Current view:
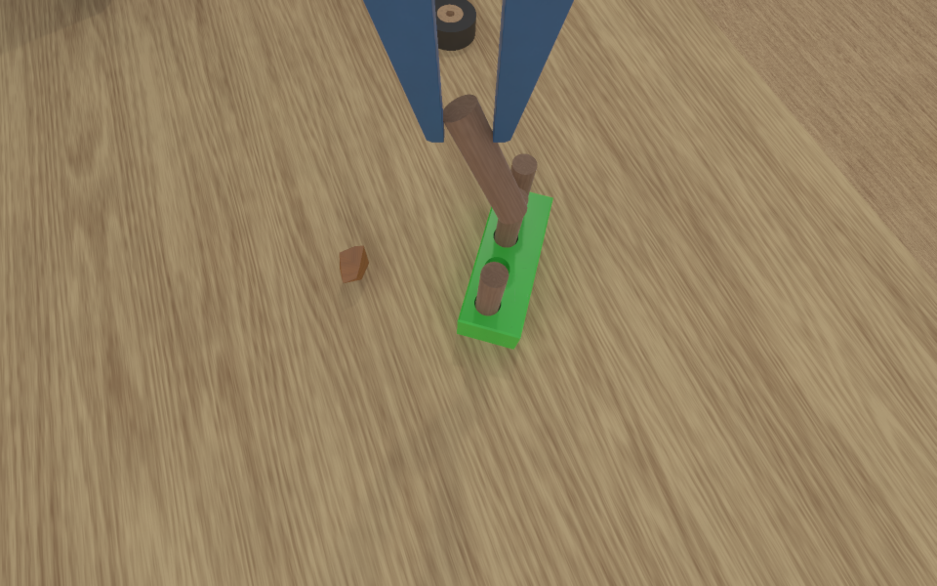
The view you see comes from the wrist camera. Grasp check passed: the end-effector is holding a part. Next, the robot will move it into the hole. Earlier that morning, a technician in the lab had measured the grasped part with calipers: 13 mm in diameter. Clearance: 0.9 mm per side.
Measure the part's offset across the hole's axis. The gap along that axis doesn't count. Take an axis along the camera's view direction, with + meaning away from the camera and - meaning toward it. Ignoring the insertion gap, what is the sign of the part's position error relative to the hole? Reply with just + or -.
-

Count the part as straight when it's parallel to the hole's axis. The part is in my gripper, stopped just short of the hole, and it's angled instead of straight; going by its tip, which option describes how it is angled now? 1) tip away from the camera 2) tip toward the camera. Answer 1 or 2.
2

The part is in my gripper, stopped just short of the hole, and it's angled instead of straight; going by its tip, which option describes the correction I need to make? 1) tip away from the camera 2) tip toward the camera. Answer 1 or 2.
1

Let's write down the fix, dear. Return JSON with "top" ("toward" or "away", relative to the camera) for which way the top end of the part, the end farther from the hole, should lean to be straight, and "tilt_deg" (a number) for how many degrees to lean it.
{"top": "toward", "tilt_deg": 6}

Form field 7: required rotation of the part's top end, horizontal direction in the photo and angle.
Right, 29°
